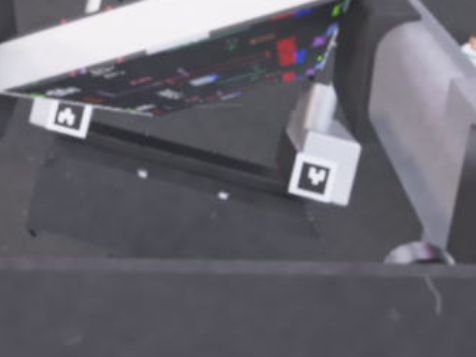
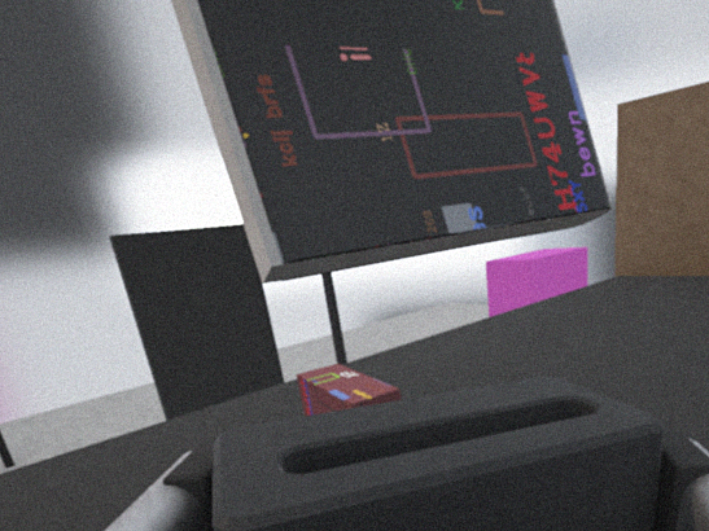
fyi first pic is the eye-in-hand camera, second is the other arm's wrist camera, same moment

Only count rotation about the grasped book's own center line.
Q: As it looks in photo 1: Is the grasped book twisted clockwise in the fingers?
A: No
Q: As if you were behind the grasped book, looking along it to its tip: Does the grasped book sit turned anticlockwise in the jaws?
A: Yes
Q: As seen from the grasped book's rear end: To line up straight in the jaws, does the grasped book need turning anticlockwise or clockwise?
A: Clockwise
